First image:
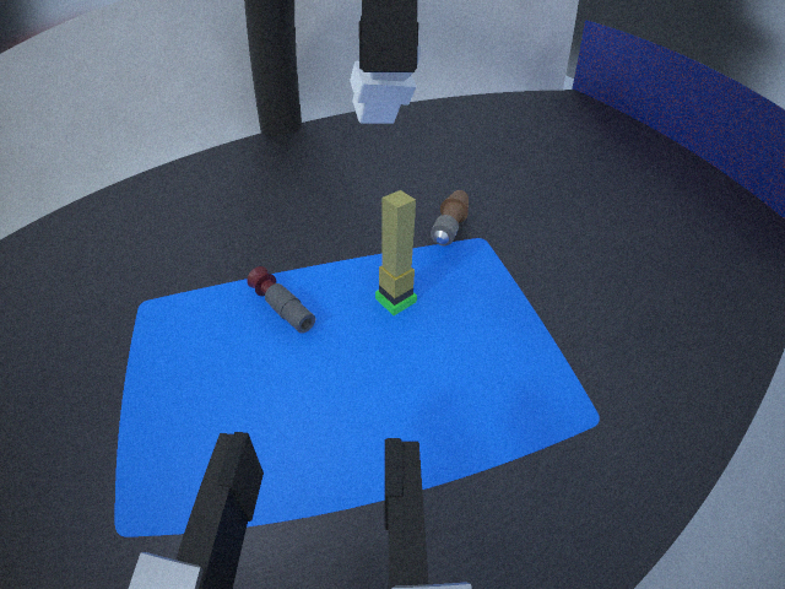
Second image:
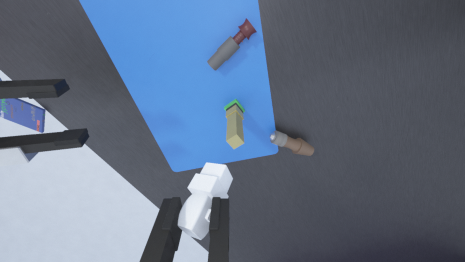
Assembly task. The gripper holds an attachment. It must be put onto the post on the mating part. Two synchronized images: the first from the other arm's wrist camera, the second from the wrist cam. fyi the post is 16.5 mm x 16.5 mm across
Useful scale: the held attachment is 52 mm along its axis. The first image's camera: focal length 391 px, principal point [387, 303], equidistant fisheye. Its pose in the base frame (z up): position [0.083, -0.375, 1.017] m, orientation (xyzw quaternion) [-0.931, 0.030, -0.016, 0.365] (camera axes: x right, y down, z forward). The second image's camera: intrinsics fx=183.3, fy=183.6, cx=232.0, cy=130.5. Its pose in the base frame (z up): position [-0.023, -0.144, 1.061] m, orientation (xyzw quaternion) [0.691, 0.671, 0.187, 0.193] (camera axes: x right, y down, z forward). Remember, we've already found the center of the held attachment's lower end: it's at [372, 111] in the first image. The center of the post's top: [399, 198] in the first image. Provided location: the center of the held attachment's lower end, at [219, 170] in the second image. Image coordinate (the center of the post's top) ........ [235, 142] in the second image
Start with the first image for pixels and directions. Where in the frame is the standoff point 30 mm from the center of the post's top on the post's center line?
[400, 159]
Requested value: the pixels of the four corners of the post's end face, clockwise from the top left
[382, 197], [400, 190], [416, 199], [397, 207]
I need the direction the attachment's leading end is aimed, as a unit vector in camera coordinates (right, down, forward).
[-0.26, 0.36, 0.90]
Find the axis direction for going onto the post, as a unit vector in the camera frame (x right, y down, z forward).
[-0.01, 0.68, 0.73]
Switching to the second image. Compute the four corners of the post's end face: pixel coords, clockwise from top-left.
[226, 140], [236, 134], [244, 143], [233, 149]
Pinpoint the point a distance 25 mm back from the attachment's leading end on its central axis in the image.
[207, 196]
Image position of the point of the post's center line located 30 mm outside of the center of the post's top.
[235, 157]
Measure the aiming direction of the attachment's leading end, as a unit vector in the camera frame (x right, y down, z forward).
[0.35, -0.67, 0.65]
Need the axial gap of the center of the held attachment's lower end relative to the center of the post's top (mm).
68.9
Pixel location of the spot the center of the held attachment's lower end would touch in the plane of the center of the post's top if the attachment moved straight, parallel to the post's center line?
[223, 130]
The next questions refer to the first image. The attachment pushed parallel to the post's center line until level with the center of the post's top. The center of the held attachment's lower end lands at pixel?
[374, 210]
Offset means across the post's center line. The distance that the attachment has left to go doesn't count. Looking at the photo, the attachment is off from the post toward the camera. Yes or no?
Yes
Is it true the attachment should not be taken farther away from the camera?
No
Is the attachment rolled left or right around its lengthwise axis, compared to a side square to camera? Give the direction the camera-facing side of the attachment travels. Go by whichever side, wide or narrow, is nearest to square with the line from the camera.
right
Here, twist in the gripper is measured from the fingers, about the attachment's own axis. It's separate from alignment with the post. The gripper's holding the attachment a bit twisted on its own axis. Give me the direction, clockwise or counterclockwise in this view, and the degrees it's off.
Counterclockwise, 18°
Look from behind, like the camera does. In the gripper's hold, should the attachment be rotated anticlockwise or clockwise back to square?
It should be rotated clockwise by 18 degrees.
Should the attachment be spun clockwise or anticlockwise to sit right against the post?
anticlockwise
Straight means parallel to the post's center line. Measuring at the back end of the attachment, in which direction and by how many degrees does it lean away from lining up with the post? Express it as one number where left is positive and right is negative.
-15°
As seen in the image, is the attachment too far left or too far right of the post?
Too far left
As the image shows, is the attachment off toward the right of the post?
No
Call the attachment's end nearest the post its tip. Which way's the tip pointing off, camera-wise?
Away from the camera.
